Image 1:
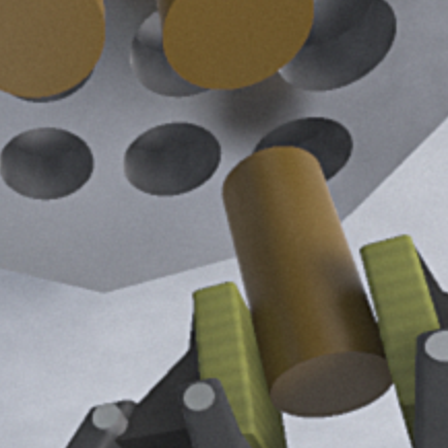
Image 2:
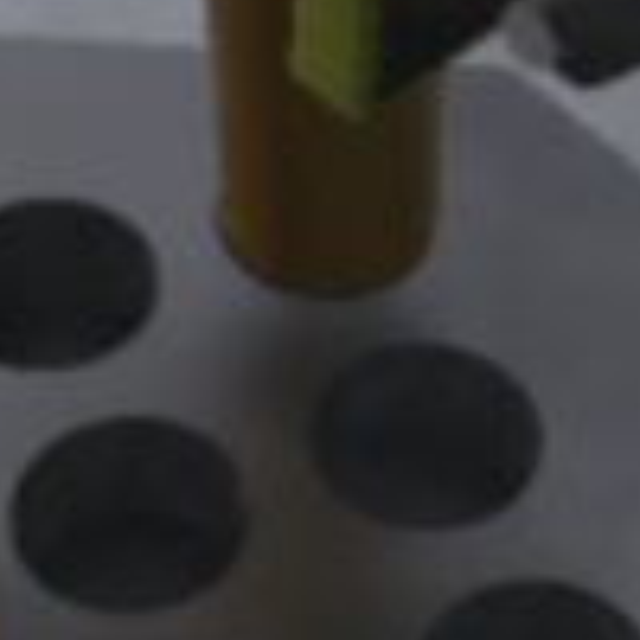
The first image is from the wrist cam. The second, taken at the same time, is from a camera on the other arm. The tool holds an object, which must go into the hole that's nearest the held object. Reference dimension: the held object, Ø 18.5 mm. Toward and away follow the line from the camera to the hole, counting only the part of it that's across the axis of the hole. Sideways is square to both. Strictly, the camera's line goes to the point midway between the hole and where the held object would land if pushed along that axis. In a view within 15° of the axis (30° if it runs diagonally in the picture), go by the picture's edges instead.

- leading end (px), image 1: (270, 185)
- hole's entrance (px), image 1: (300, 156)
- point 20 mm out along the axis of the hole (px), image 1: (320, 228)
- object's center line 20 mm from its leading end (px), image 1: (293, 260)
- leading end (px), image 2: (331, 206)
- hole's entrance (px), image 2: (326, 215)
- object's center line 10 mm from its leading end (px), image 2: (328, 121)
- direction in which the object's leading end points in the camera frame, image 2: [0.01, 0.59, 0.81]
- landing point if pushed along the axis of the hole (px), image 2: (328, 288)
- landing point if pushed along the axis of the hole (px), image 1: (261, 148)

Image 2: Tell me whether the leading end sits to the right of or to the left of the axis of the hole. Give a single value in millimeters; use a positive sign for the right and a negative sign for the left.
0

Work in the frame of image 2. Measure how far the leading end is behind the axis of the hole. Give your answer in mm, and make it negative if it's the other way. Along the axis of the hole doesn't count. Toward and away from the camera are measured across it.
-8

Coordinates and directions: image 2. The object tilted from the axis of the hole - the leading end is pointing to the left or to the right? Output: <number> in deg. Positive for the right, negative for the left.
+3

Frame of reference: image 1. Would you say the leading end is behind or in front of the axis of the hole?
in front

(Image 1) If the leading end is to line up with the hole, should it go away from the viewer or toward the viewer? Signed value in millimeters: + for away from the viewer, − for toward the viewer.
+5

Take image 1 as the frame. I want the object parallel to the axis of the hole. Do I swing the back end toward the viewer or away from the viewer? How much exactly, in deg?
1 degree away

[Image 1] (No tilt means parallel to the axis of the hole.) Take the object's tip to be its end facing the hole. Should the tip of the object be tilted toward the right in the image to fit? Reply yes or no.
yes
